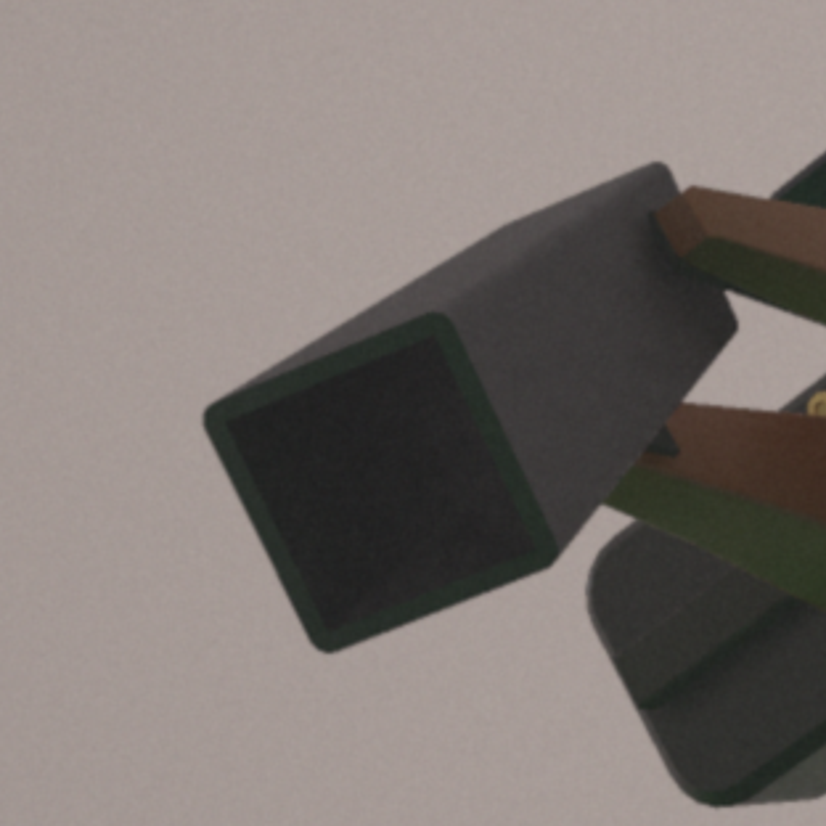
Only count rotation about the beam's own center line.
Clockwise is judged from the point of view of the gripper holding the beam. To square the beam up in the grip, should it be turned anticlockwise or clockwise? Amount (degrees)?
clockwise, 16°

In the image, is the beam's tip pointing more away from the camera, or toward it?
toward
